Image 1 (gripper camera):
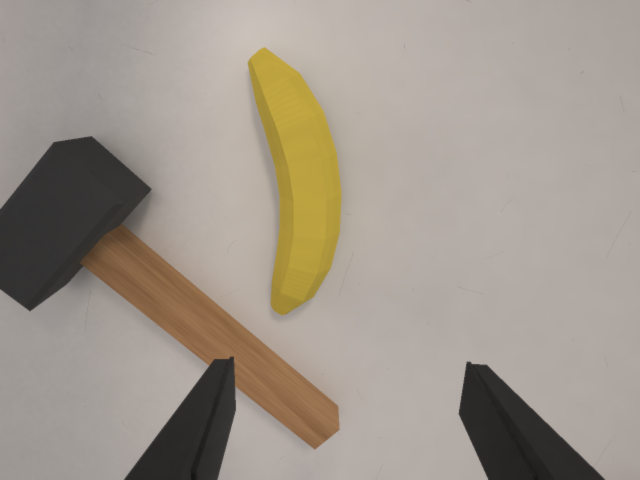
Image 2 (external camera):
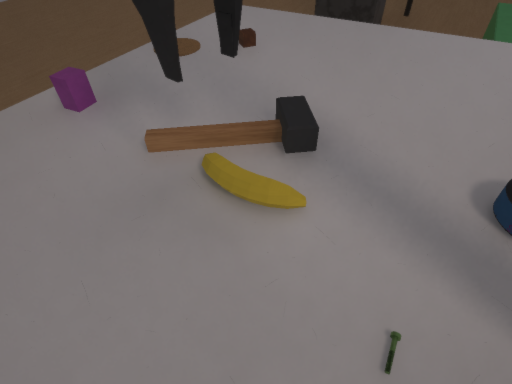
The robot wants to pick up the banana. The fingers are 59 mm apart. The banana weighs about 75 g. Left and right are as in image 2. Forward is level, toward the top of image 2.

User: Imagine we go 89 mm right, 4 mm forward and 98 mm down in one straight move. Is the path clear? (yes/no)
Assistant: yes
